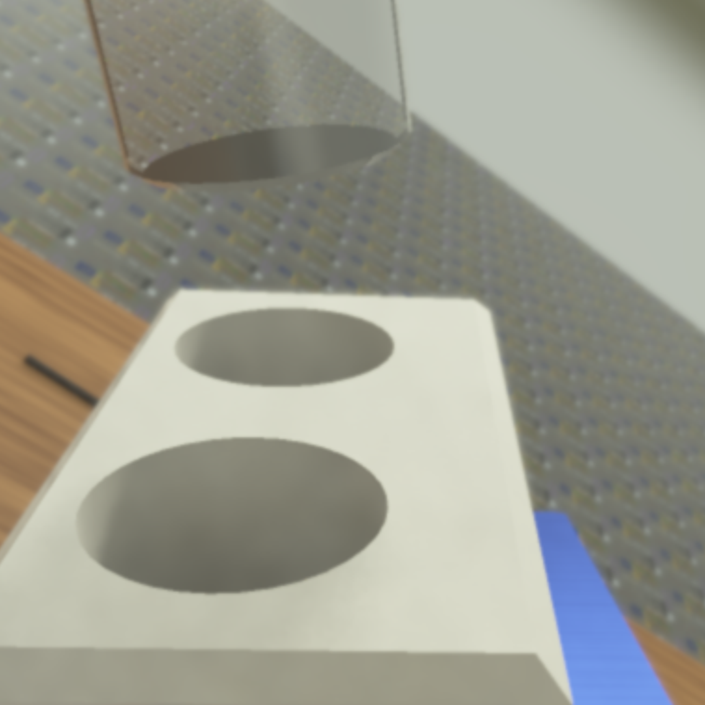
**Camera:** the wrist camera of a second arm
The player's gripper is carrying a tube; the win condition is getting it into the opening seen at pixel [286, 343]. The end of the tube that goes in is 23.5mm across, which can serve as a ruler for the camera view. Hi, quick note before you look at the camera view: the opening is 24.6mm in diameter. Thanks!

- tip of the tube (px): x=272, y=155
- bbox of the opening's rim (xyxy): [174, 307, 393, 387]
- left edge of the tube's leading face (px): x=143, y=171
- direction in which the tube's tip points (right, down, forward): [0.09, 0.87, 0.49]
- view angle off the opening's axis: 69°
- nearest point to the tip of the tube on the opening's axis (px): x=279, y=113
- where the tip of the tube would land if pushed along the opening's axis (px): x=280, y=426
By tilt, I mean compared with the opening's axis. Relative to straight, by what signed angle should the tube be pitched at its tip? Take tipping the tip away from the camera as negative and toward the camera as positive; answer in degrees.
+2°
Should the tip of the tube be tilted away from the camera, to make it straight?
No
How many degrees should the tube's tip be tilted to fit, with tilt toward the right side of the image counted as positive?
-8°
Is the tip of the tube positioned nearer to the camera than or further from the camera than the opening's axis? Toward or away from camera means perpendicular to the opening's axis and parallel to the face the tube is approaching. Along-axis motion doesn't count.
nearer
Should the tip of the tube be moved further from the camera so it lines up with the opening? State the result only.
yes
